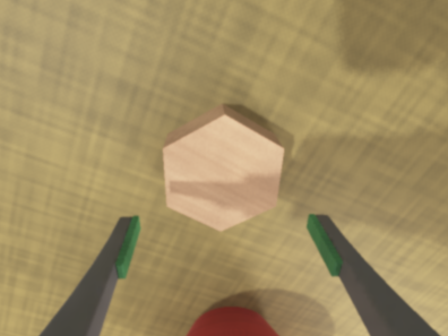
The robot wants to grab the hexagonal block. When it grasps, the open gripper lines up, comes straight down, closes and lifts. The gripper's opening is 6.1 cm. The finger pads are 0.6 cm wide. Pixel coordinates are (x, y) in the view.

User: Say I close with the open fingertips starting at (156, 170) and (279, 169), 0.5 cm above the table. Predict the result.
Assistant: It's held firmly, and lifts cleanly.
